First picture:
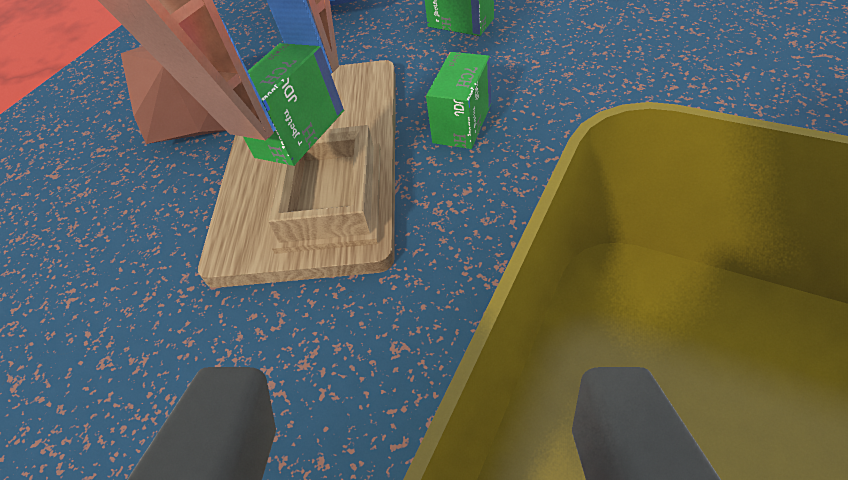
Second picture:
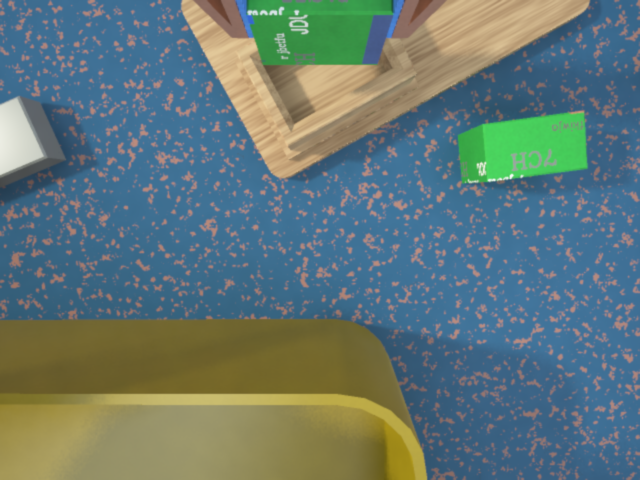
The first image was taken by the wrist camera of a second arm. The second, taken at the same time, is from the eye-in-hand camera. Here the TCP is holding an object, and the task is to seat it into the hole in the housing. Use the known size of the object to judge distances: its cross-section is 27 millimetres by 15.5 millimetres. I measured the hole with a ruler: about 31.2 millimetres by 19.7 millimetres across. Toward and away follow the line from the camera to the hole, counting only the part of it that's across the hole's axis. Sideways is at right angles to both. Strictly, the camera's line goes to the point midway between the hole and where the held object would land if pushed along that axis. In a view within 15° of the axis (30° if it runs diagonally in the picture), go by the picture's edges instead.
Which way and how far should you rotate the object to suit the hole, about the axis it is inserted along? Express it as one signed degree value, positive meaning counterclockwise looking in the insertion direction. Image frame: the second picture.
+28.6°
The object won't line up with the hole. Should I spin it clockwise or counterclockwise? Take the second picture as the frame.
Spin it 28.6° counterclockwise.
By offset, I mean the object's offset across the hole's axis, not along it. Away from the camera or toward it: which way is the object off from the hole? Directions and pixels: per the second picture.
away
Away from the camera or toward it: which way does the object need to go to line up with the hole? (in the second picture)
toward
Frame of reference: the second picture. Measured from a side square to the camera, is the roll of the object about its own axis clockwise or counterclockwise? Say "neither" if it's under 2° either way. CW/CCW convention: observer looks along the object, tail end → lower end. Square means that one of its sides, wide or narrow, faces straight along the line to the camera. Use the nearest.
neither
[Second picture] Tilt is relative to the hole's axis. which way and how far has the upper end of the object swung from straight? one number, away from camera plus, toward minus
+6.7°
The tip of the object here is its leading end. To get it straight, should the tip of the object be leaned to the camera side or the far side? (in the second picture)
Lean it 6.7° to the far side.
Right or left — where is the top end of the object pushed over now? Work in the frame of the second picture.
It is pushed over to the right.
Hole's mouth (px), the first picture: (321, 169)
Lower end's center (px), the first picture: (300, 134)
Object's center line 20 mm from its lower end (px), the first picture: (274, 77)
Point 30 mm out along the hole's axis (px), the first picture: (294, 92)
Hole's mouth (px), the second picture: (326, 62)
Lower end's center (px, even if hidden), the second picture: (319, 33)
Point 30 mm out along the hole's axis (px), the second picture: (324, 15)
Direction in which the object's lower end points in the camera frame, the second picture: [0.00, 0.00, 1.00]
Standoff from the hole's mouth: 15 mm
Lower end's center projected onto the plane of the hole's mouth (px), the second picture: (321, 54)
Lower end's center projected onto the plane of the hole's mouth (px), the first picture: (313, 170)
